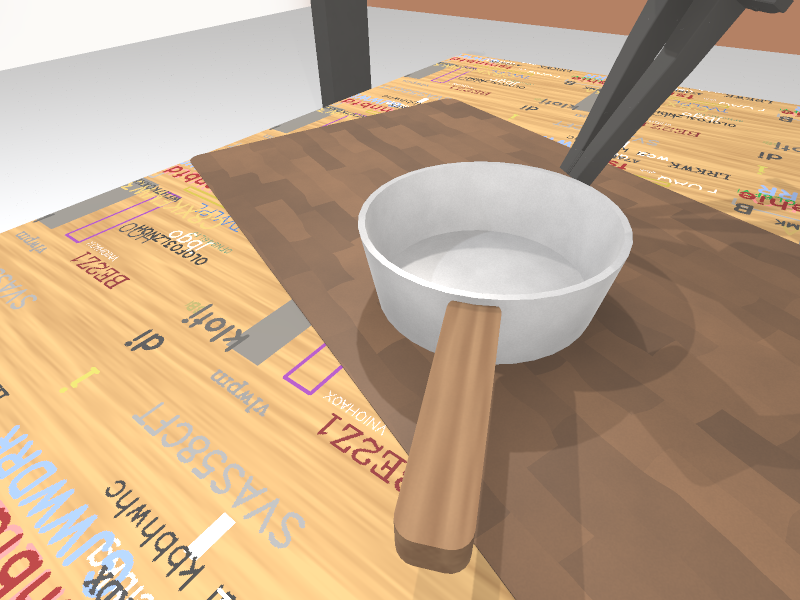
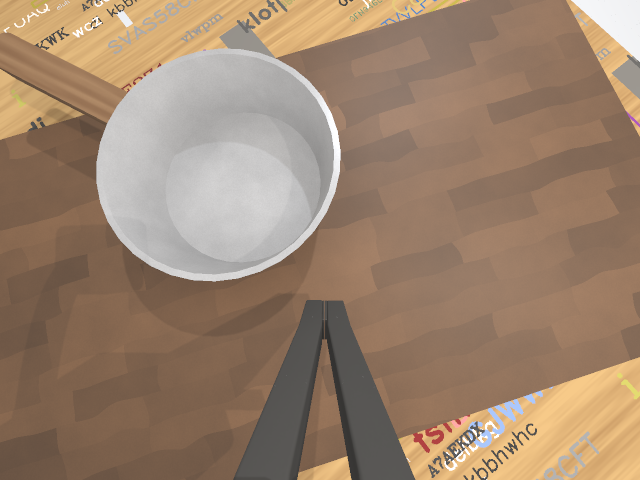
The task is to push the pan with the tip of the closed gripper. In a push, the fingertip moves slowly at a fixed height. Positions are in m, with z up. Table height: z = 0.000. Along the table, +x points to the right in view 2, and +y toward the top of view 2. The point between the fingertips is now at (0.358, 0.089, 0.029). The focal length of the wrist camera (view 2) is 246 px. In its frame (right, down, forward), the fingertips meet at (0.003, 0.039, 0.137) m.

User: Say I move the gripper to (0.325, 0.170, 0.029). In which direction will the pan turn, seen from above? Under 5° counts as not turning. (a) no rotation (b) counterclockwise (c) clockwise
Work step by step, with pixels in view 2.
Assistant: The push goes from (324, 309) to (269, 172).
In view 2, it goes mostly up.
The center of mass is at (227, 172). Projected to the push's height, it's at (218, 164).
The push's line passes right of the center of mass.
Pushing up, right of the center of mass, turns it counterclockwise.
Answer: b
